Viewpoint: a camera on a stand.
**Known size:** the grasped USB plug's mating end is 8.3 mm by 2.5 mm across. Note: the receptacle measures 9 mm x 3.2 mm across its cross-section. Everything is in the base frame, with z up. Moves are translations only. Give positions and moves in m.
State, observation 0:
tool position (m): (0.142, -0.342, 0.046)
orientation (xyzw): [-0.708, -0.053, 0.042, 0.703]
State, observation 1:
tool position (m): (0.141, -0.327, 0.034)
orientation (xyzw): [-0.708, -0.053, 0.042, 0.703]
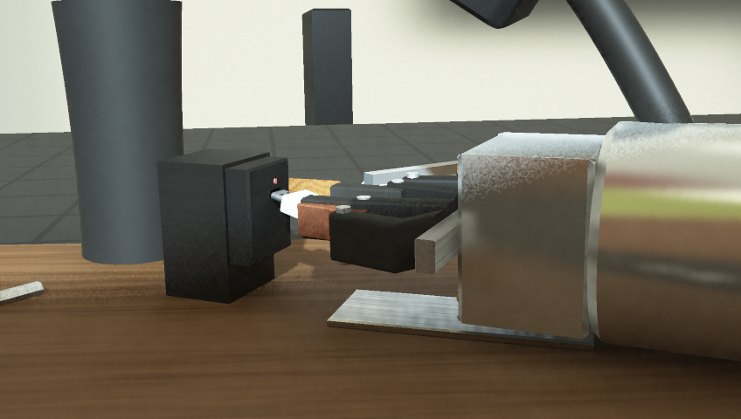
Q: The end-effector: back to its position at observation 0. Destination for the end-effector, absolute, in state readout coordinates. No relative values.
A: (0.142, -0.342, 0.046)
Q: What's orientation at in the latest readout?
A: [-0.708, -0.053, 0.042, 0.703]
